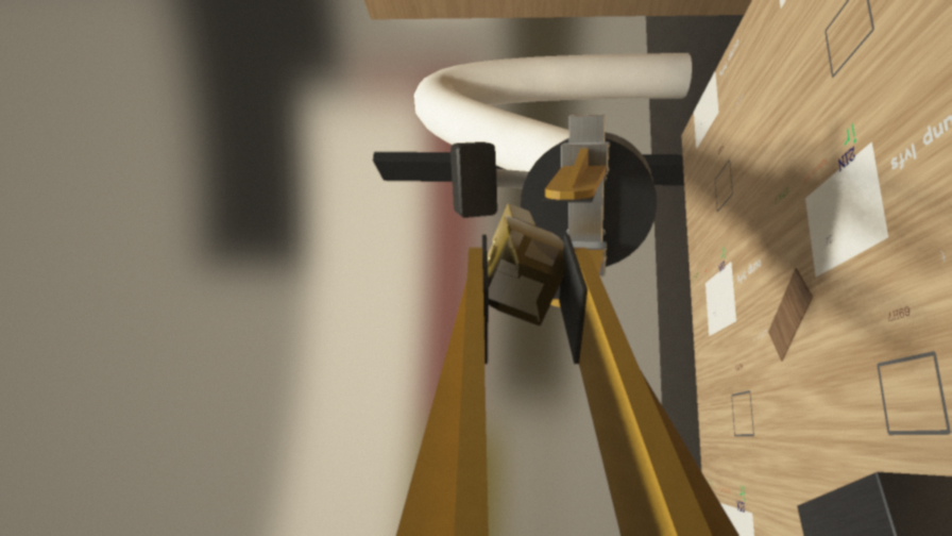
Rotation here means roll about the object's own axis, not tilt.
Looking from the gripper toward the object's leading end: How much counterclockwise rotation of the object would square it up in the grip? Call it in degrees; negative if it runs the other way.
21.7

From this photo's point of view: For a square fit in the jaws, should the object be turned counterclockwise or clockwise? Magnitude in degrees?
counterclockwise, 21.7°

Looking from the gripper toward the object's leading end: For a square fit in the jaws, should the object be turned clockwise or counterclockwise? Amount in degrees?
counterclockwise, 21.7°

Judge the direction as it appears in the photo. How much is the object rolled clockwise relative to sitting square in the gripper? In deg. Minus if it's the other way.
21.7
